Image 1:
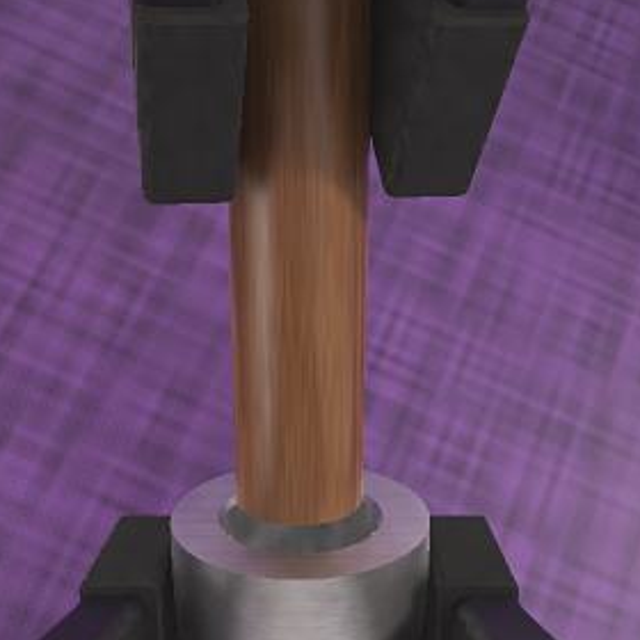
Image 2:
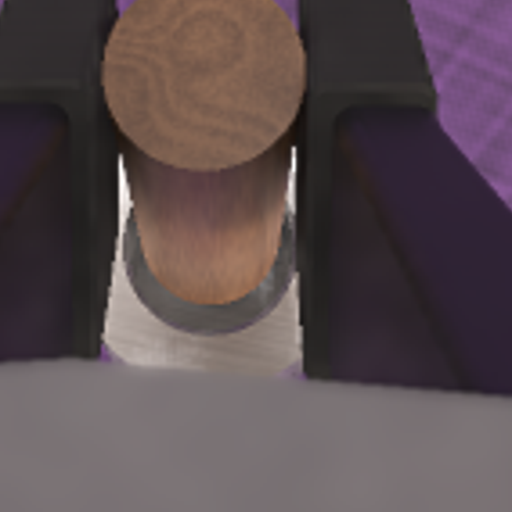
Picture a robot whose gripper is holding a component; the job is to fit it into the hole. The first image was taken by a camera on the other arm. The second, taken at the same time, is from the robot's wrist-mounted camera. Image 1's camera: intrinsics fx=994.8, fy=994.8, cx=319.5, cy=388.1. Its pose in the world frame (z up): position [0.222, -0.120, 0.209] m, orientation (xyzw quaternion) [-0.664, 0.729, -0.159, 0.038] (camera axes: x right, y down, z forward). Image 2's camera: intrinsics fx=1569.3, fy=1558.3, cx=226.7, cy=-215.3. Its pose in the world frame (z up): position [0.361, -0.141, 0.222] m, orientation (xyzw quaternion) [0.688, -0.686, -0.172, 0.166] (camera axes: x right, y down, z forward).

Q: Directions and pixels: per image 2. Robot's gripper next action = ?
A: It's lined up and straight, so slide it straight in.
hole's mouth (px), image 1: (300, 514)
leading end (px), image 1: (299, 496)
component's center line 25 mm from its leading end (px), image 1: (298, 285)
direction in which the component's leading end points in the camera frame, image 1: [0.00, 0.94, 0.33]
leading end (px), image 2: (210, 233)
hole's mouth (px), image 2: (210, 243)
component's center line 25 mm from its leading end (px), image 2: (208, 179)
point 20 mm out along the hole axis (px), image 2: (208, 203)
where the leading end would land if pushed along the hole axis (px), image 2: (210, 237)
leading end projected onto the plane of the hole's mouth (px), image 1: (299, 511)
